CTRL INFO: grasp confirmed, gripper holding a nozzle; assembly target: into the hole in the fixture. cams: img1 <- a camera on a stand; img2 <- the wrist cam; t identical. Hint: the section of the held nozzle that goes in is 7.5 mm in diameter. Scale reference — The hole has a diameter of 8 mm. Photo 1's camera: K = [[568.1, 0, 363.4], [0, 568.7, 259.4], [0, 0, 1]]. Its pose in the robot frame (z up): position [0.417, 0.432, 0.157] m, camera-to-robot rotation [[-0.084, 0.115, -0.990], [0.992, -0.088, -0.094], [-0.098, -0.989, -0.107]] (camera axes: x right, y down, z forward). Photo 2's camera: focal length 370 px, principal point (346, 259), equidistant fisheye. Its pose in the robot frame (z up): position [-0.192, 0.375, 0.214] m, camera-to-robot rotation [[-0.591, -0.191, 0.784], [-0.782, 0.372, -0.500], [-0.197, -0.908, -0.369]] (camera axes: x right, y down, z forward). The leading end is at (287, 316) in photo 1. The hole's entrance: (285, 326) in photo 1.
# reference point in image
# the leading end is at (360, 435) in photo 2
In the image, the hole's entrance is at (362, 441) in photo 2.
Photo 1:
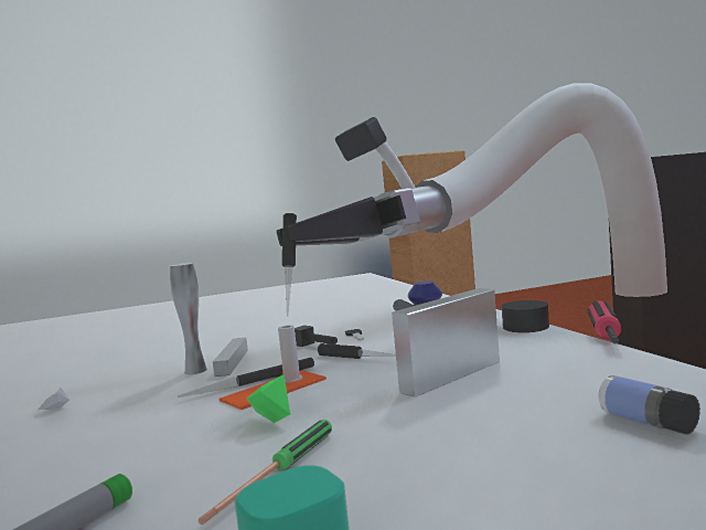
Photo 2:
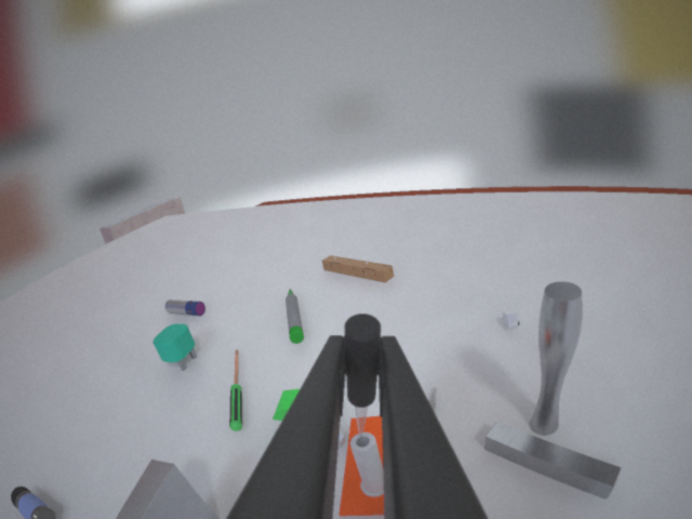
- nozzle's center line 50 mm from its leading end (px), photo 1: (288, 261)
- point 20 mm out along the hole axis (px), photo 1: (283, 304)
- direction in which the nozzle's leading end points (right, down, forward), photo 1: [0.01, 0.97, -0.23]
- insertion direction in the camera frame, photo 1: [0.10, 0.99, 0.11]
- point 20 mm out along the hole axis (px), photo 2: (356, 418)
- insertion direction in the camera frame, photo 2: [0.20, 0.91, 0.37]
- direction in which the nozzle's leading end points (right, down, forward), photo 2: [0.02, 0.77, 0.64]
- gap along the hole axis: 9 mm
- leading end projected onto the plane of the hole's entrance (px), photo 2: (363, 445)
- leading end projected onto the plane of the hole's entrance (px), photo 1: (288, 326)
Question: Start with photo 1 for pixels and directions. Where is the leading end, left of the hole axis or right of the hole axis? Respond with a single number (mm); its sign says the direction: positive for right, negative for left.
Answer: 2
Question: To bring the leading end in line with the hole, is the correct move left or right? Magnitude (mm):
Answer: left, 2 mm
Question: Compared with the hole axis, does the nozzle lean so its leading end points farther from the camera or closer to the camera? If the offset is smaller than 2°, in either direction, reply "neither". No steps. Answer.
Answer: closer
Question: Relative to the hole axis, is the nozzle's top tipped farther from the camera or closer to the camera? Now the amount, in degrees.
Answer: farther, 19°
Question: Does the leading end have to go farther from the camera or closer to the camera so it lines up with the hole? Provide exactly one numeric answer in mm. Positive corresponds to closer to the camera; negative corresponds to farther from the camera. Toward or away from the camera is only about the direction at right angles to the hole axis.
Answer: 2
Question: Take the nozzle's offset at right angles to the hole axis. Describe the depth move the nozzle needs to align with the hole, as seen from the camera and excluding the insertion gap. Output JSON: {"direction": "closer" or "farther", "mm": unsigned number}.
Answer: {"direction": "closer", "mm": 2}
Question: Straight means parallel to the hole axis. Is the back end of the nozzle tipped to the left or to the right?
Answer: right
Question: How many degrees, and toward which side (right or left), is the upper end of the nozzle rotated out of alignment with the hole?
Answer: 8° to the right
